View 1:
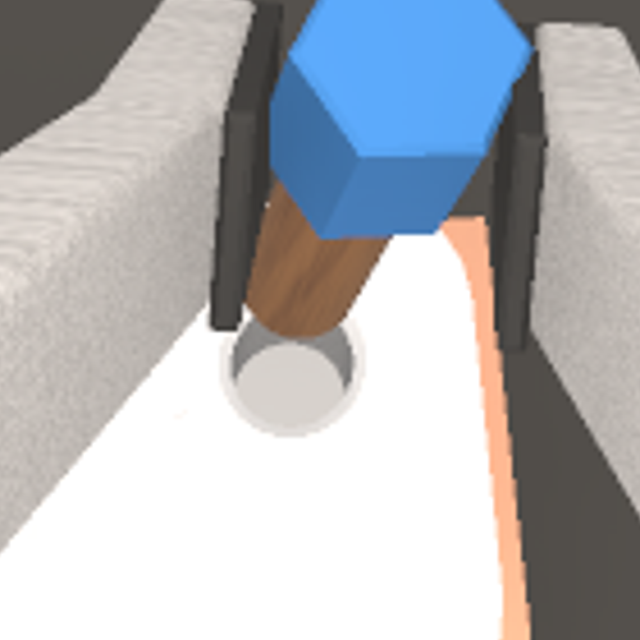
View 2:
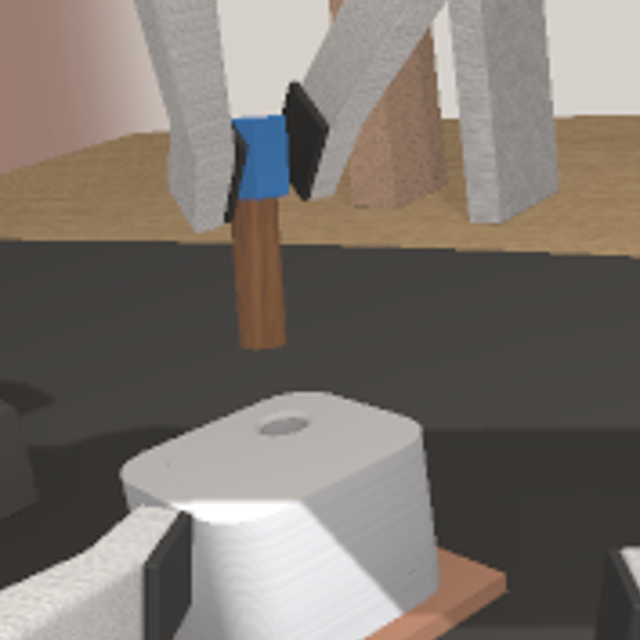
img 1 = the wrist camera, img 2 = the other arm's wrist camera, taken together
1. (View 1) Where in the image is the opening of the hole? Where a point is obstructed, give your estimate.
(292, 361)
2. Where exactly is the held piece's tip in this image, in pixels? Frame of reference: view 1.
(299, 279)
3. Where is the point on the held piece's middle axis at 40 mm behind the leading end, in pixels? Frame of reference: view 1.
(389, 98)
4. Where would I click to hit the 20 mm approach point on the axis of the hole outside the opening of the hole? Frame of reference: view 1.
(298, 305)
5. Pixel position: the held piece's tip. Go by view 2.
(263, 344)
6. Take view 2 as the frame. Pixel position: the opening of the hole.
(283, 423)
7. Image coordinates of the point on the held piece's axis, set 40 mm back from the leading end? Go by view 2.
(251, 158)
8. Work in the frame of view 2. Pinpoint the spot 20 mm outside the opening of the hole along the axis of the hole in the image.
(268, 337)
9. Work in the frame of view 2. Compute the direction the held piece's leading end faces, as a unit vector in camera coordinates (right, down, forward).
[0.03, 0.97, 0.24]
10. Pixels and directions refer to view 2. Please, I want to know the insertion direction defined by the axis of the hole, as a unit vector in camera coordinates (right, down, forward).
[0.09, 0.93, 0.36]
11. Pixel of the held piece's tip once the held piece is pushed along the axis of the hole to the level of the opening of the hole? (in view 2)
(276, 420)
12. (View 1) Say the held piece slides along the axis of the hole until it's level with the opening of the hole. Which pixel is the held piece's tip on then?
(293, 331)
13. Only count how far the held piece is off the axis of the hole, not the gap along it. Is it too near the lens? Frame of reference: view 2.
No
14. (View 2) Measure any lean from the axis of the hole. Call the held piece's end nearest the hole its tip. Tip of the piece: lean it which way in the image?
Right
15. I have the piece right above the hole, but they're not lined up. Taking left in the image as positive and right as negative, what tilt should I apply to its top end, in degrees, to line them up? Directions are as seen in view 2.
4.9°
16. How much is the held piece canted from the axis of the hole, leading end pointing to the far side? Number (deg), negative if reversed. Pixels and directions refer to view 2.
-6.2
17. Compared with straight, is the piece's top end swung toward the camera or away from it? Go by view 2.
The top end is swung away from the camera.
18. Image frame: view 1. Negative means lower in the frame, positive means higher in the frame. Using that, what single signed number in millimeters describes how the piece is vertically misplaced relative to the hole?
+2.7 mm
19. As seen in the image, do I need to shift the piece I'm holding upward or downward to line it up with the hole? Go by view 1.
downward
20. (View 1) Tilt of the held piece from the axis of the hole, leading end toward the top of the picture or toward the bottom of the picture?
Down
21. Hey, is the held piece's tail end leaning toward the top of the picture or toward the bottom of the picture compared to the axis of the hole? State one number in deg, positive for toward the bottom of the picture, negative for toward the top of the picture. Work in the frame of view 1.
-3.3
